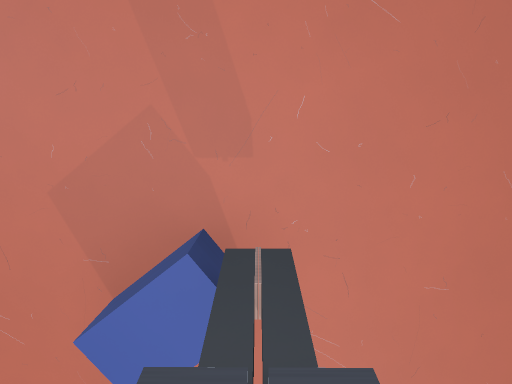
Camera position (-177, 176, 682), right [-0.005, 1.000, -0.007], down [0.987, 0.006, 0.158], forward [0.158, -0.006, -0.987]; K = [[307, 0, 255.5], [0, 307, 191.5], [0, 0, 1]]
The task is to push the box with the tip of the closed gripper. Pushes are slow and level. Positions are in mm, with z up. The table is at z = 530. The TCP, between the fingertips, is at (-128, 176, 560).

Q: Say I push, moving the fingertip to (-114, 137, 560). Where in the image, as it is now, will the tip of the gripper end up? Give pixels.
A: (165, 291)

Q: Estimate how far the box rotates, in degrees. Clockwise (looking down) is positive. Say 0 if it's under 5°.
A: -28

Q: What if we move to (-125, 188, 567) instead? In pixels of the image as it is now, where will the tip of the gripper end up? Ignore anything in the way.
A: (288, 275)

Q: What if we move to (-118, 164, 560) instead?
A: (230, 282)

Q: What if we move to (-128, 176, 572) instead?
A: (258, 272)

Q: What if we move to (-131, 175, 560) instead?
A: (255, 253)

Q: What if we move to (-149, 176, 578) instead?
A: (258, 224)

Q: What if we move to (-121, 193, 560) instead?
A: (299, 277)
